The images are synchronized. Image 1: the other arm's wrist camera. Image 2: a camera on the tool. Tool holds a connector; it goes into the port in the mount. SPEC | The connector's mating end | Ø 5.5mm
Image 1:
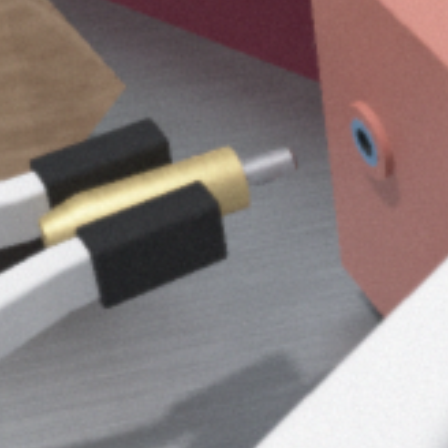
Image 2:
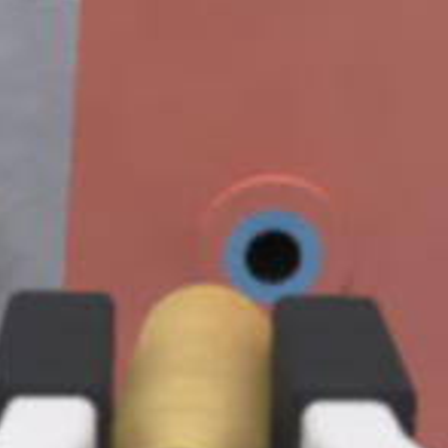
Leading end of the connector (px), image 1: (293, 158)
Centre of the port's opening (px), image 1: (364, 142)
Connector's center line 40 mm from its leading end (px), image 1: (79, 229)
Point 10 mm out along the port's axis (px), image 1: (317, 163)
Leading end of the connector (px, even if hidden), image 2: (213, 316)
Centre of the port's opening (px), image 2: (273, 257)
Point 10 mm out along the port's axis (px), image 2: (279, 288)
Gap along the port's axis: 0.012 m
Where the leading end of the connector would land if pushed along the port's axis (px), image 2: (209, 277)
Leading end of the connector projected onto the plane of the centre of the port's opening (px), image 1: (349, 134)
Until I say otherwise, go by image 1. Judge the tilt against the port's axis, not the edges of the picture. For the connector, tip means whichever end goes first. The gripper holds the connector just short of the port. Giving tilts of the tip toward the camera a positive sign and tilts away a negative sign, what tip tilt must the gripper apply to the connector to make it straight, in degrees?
-2°
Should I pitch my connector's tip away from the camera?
Yes.
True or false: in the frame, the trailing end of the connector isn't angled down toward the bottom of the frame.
True
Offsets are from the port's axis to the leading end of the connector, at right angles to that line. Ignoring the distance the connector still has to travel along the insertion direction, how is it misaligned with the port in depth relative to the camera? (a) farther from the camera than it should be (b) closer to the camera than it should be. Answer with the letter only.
a
